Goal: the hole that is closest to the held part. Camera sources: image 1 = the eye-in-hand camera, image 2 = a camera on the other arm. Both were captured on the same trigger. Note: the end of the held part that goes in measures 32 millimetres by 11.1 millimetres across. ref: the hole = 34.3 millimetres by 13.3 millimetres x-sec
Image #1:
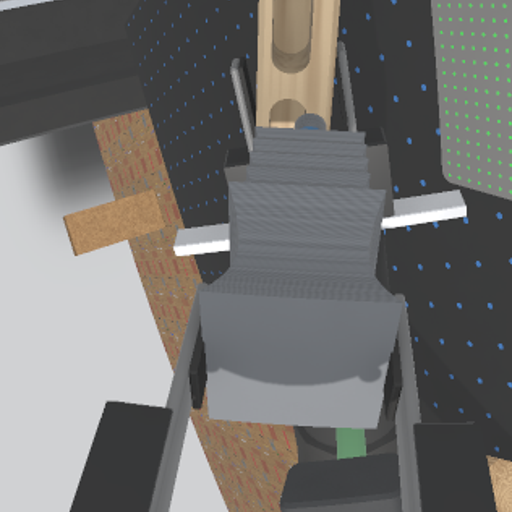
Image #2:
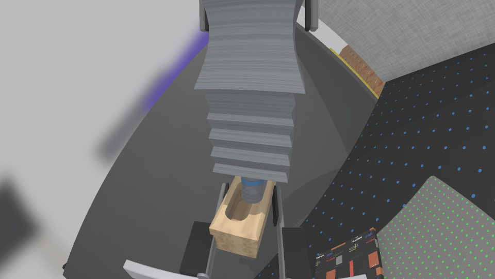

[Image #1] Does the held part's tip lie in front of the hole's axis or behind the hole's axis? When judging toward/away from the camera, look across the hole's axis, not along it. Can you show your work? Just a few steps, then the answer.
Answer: Image #1: tip at [309, 153], hole at [286, 140]
Image #2: tip at [256, 185], hole at [242, 199]
Let g be the gap along the axis, d the offset away from image #1's camera, and s the offset to the right in image #1
s ≈ 7.9 mm
In image #1 it looks 4.2 mm out along the axis: 0.5 g + 0.86 d - 0.03 s = 4.2
In image #2 it looks 7.9 mm out along the axis: 0.68 g - 0.72 d - 0.16 s = 7.9
Solving: g = 11.7 mm, d = -1.7 mm
=> In front
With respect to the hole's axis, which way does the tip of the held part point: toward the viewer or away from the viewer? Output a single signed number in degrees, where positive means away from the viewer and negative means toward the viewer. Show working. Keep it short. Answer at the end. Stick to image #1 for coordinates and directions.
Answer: If it were straight, the held part would be seen about 31° from end-on
It's seen about 28° from end-on
Its tail end leans 31 - 28 = 3° toward the viewer, so its tip points away from the viewer
=> 3
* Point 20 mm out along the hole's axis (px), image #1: [286, 170]
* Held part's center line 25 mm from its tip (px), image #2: [257, 145]
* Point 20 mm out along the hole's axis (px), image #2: [242, 173]
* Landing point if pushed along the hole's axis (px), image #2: [255, 199]
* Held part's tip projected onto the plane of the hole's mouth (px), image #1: [308, 136]
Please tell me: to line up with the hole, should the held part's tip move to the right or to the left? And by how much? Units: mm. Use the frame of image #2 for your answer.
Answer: 8.1 mm left
